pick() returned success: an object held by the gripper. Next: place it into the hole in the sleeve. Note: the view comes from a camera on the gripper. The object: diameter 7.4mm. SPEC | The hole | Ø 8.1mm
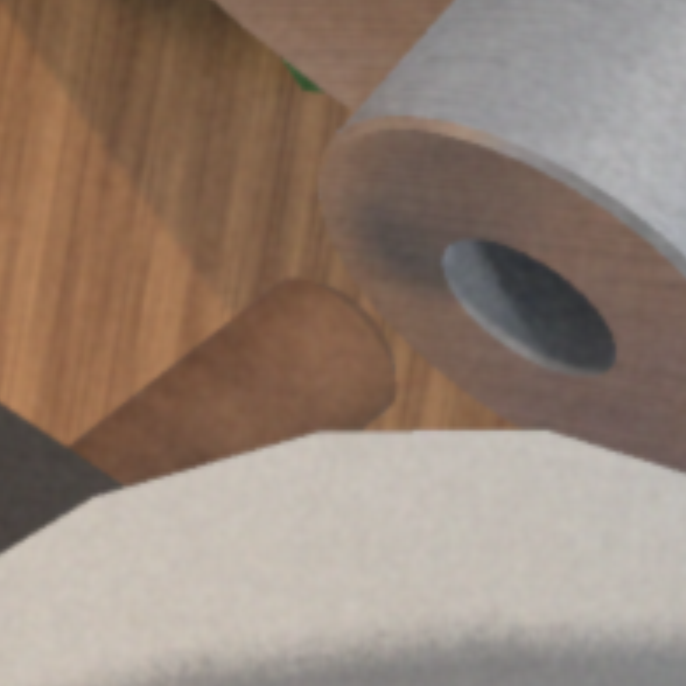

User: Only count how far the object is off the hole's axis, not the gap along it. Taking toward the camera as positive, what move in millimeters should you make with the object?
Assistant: 7.9 mm

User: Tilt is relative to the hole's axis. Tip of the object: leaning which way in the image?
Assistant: Right

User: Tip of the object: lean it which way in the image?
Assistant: Left

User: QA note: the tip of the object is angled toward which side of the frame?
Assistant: Right

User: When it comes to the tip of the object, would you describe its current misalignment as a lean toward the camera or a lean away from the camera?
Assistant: Away

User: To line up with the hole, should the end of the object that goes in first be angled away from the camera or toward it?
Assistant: toward

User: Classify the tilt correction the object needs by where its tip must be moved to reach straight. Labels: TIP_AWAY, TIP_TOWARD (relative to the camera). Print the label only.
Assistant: TIP_TOWARD

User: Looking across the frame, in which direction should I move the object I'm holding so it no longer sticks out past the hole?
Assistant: To the right.

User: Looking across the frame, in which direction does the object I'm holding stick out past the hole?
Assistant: To the left.
